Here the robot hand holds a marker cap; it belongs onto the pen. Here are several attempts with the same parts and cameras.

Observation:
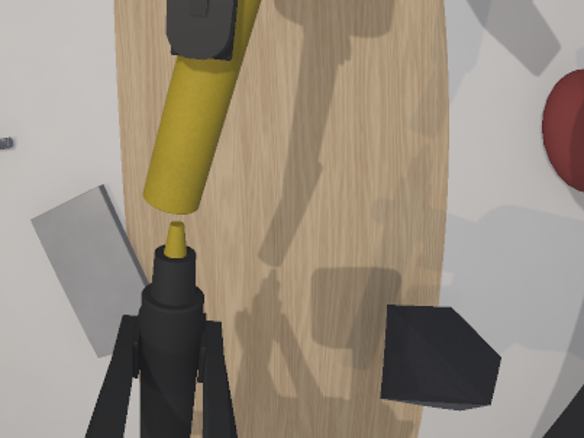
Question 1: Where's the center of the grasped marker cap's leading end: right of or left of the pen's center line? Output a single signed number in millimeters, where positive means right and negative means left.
-1.8
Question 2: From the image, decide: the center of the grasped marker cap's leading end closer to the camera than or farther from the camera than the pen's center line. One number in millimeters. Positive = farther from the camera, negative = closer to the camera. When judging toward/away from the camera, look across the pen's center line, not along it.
4.0
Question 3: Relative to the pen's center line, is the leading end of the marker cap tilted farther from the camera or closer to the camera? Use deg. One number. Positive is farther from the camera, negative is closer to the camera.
3.5
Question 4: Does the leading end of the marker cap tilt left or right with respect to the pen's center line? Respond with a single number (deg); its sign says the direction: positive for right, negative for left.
-10.7
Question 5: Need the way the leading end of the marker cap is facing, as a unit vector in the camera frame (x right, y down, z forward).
[-0.26, 0.81, 0.53]

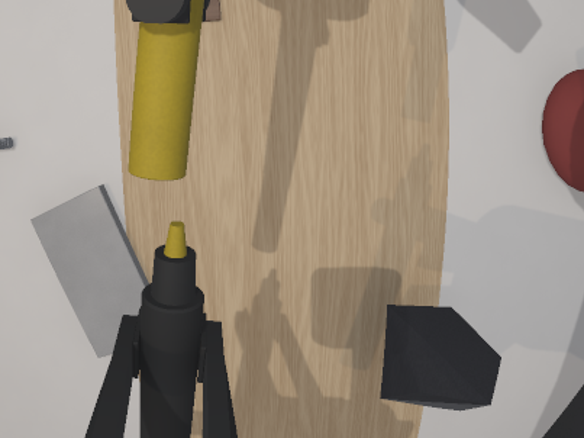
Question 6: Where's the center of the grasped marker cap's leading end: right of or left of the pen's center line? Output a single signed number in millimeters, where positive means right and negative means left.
-5.0
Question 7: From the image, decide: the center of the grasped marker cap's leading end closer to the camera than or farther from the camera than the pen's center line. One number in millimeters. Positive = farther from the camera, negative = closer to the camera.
5.8
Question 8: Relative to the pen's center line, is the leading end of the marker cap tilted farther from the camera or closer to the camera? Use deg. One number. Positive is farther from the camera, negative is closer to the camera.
-4.3
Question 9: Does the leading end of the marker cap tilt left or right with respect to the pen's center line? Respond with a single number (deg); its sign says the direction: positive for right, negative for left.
-1.8
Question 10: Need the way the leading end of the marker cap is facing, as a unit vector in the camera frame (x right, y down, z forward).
[-0.10, 0.90, 0.43]

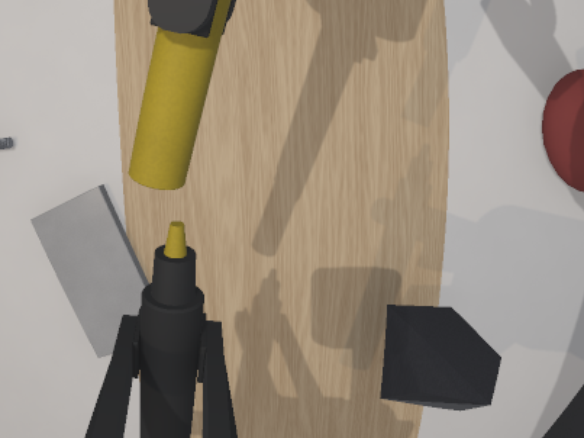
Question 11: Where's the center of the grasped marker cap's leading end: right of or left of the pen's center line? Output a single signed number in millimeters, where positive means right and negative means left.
-5.1
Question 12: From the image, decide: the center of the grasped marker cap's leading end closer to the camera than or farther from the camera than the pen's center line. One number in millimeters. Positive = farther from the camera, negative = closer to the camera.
6.0
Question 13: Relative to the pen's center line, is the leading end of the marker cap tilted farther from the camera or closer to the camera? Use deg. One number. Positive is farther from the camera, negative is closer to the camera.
3.0
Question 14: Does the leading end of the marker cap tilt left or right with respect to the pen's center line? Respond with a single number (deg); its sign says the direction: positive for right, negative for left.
-8.8
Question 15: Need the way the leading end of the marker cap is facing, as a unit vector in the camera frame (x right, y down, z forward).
[-0.22, 0.82, 0.52]

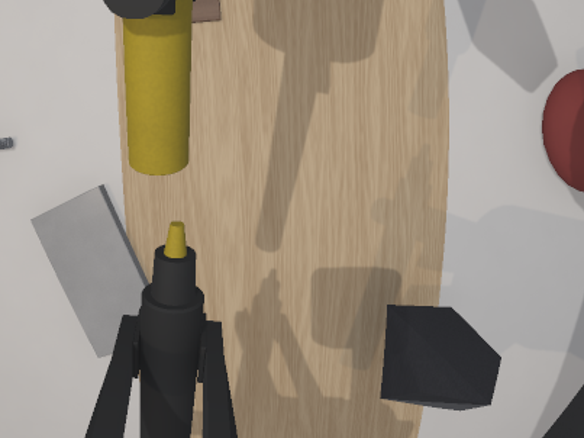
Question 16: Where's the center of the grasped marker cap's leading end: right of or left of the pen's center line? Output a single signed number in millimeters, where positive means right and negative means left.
-4.7
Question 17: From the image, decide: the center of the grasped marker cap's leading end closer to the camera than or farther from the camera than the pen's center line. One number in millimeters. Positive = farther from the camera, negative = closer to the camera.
3.0
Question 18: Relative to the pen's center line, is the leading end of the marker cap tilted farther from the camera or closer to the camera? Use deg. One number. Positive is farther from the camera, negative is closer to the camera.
11.5
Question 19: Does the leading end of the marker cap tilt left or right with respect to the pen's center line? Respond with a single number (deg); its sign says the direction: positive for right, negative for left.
3.0
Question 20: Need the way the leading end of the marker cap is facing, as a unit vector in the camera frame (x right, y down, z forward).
[-0.02, 0.75, 0.66]

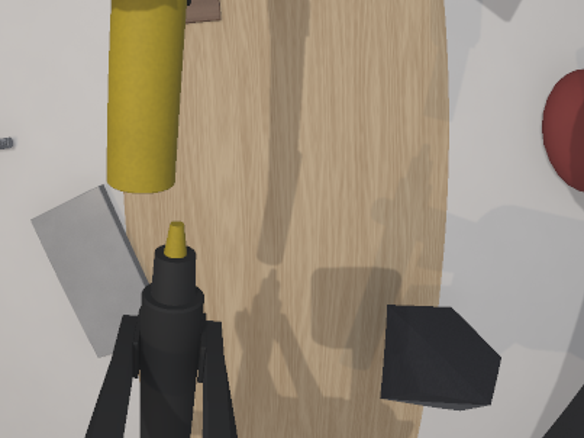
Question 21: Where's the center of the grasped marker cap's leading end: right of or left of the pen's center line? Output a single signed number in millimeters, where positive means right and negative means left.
-7.8
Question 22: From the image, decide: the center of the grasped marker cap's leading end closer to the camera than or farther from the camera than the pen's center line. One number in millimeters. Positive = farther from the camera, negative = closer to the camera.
-10.9
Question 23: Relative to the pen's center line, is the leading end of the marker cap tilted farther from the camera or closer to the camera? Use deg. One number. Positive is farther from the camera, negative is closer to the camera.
0.0
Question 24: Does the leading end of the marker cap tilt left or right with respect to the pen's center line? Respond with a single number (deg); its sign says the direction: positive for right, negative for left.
0.0
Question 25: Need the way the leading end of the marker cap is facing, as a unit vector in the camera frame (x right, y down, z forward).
[-0.07, 0.87, 0.50]

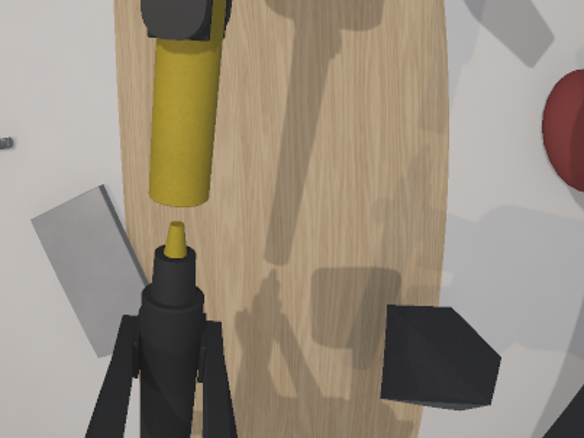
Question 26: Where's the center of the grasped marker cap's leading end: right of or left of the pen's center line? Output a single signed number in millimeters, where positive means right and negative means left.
0.0
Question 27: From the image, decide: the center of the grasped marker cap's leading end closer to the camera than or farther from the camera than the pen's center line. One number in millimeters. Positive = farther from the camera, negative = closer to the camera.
0.0
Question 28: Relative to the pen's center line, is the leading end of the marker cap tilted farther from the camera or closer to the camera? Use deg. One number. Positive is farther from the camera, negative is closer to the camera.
0.0
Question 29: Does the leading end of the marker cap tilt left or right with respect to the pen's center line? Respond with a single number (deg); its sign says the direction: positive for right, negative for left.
0.0
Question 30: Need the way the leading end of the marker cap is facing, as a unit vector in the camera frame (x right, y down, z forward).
[-0.07, 0.87, 0.50]

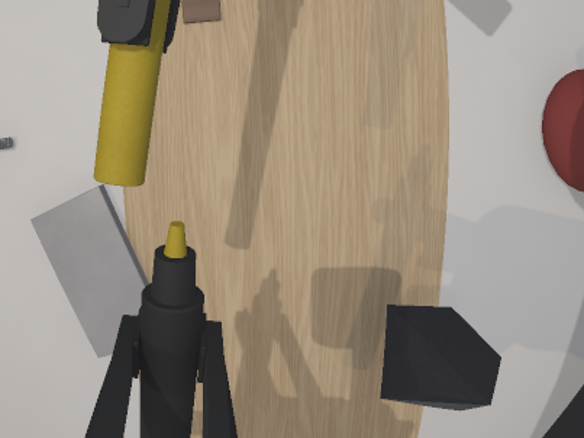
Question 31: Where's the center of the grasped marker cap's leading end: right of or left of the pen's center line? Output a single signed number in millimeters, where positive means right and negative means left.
-14.1
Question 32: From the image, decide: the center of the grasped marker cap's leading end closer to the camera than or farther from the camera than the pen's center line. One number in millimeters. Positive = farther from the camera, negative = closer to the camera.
19.2
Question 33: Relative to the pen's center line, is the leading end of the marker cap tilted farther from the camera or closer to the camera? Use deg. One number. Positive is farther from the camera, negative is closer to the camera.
-9.4
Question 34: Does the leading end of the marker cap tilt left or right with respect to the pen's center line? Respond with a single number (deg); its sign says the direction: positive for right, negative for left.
-5.2
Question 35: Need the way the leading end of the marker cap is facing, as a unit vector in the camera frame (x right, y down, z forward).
[-0.15, 0.93, 0.34]

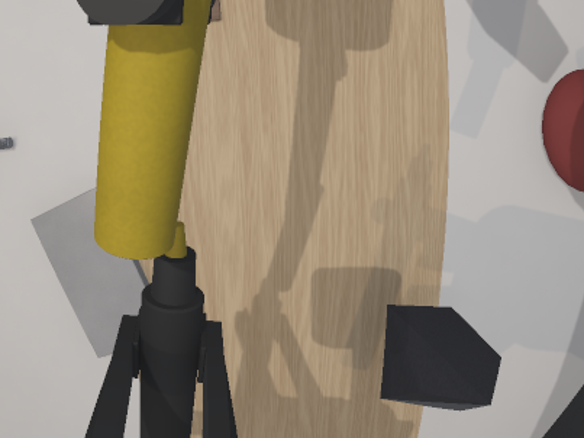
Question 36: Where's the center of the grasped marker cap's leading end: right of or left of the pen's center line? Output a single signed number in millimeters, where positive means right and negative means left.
-7.8
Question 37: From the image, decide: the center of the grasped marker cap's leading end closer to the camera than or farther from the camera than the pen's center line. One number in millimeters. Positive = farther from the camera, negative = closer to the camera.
-28.4
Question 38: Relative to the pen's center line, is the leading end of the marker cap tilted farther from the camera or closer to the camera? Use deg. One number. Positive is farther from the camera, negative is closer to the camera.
5.8
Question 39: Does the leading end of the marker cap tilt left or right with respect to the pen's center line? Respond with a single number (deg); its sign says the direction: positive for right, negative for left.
-3.9
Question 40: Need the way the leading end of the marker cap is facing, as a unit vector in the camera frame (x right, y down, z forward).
[-0.14, 0.81, 0.57]
